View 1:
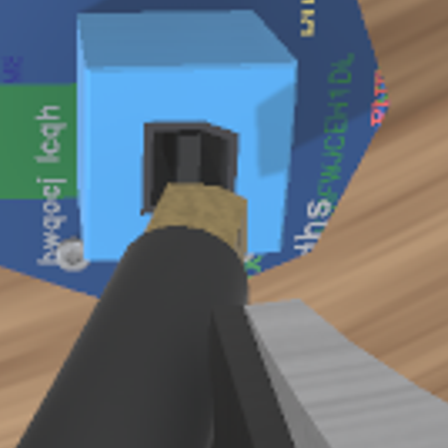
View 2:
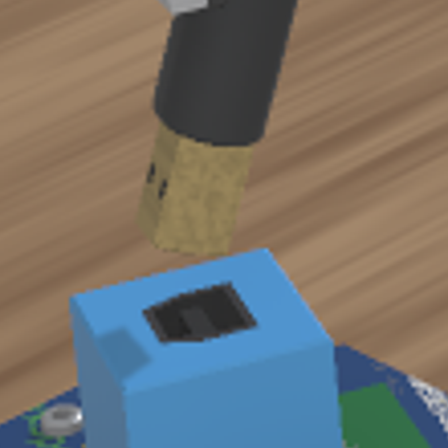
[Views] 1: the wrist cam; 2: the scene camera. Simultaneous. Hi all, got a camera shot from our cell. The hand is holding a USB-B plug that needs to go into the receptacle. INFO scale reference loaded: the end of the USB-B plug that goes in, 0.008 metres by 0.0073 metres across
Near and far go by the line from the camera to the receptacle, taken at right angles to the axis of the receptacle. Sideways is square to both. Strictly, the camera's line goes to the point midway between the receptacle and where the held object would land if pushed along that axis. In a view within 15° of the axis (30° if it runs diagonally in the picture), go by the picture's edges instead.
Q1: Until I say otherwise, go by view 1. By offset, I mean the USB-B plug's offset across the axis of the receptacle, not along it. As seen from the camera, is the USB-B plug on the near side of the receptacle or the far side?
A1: far
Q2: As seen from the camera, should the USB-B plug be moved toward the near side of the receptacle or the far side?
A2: near
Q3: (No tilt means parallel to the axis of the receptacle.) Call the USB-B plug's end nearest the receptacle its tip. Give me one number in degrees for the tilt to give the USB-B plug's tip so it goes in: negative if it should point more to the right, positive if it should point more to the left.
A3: +18°
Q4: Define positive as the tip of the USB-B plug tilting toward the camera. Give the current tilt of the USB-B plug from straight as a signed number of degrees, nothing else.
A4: -8
